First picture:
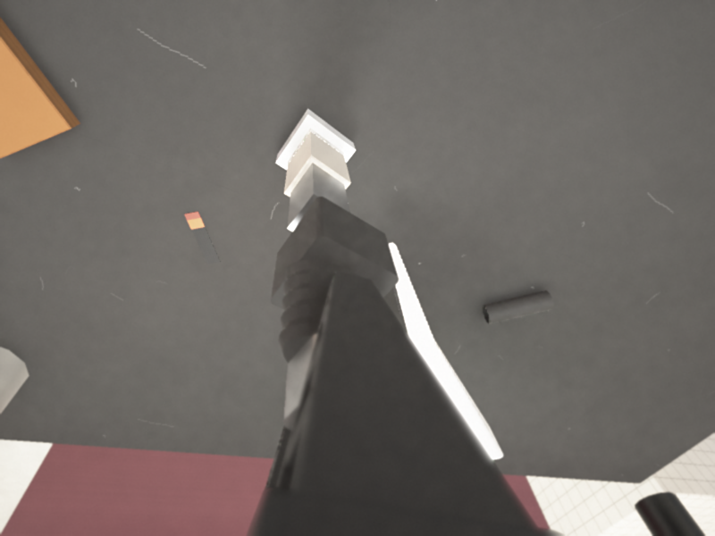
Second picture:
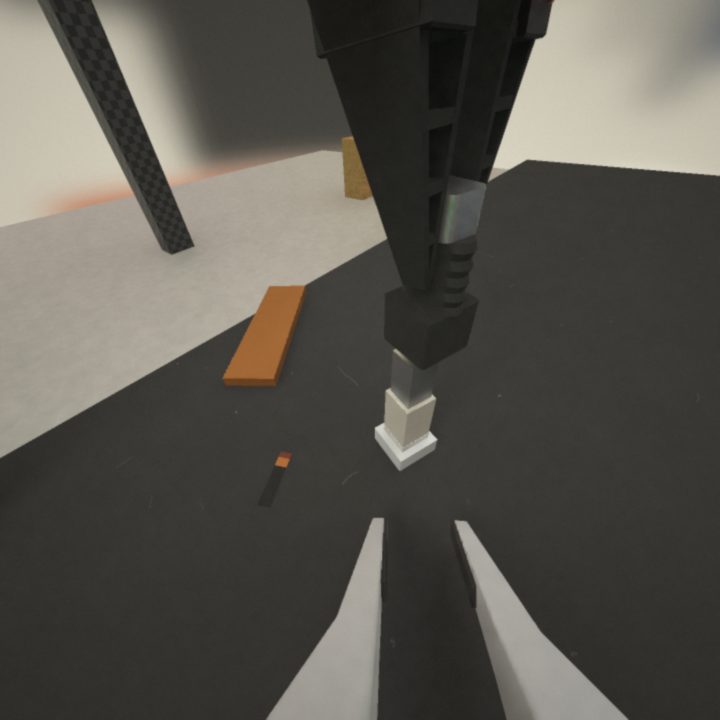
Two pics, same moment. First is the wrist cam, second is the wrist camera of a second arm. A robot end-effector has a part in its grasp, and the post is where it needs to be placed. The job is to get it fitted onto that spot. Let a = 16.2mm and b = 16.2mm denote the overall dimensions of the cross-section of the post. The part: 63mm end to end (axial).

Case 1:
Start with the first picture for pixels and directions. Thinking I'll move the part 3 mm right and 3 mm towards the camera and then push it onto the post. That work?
No. That move goes the wrong way. Turn the part 2° clockwise, as seen from its rear end. Shift the part 3 mm left and 3 mm towards the camera. Then guide it straight on.
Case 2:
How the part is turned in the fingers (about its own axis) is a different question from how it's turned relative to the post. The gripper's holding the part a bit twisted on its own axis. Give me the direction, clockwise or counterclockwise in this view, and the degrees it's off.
Clockwise, 18°
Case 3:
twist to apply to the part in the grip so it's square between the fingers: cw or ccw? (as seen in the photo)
ccw
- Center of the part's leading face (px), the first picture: (331, 245)
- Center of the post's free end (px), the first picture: (319, 223)
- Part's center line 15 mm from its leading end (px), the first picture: (333, 273)
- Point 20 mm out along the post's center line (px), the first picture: (321, 254)
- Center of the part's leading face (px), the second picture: (424, 341)
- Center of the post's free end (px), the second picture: (416, 353)
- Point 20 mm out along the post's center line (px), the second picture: (420, 319)
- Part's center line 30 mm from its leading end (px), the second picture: (432, 281)
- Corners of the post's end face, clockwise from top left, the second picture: (393, 350), (418, 338), (439, 356), (413, 369)
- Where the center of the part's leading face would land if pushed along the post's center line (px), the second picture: (421, 358)
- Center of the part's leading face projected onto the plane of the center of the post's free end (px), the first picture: (329, 230)
